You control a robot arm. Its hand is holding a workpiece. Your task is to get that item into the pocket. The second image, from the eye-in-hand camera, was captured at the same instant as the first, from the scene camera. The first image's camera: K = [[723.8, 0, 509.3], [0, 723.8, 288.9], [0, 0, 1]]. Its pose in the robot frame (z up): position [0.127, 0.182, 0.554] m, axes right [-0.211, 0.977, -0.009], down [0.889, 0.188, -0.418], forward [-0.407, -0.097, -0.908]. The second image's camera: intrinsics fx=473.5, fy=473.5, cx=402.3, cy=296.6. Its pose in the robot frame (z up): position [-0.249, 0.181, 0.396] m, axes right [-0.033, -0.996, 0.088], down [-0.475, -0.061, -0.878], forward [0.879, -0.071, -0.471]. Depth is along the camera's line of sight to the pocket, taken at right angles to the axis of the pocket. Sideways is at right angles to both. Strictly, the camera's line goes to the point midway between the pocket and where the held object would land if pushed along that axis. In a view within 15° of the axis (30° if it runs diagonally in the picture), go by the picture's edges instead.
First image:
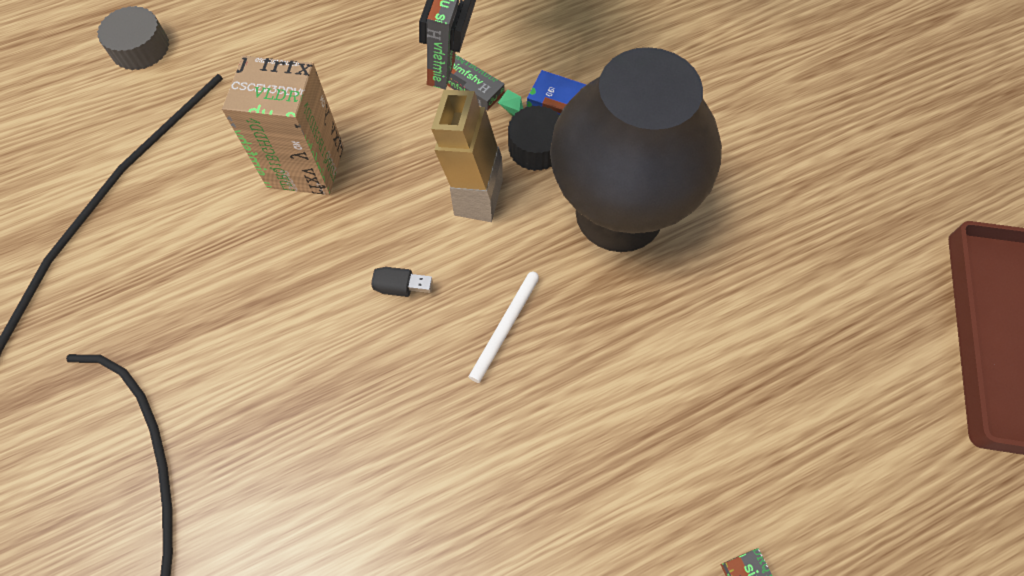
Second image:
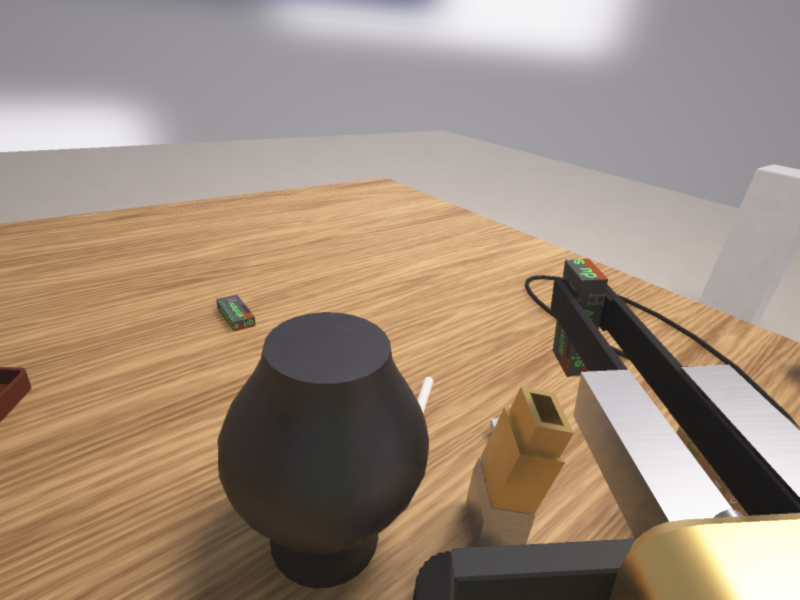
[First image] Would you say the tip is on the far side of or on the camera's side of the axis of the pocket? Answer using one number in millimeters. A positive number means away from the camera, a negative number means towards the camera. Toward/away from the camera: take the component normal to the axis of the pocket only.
0.4
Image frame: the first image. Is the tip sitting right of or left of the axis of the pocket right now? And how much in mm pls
Right, 0.9 mm
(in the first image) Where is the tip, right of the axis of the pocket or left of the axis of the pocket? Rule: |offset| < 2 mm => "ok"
ok
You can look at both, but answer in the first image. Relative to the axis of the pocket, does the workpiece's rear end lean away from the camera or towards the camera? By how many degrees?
Towards, 9 degrees
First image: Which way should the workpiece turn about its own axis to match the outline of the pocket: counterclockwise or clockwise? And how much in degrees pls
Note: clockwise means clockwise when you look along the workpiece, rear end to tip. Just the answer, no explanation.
0 degrees
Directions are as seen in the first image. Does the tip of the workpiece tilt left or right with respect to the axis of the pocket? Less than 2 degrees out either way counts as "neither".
Left
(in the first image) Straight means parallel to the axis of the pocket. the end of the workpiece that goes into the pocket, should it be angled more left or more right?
right
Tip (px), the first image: [441, 72]
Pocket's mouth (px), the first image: [452, 109]
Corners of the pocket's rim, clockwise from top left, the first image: [448, 94], [467, 95], [458, 125], [438, 124]
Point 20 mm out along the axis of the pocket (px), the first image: [442, 82]
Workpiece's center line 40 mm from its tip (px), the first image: [443, 9]
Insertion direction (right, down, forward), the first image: [0.18, 0.44, 0.88]
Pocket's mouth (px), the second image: [546, 408]
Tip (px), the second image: [570, 362]
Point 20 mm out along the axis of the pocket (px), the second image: [565, 372]
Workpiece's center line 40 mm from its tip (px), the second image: [584, 273]
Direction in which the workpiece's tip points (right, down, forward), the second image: [0.04, 0.88, 0.48]
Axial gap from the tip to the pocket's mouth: 25.4 mm
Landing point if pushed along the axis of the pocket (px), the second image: [545, 409]
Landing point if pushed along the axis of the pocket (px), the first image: [454, 108]
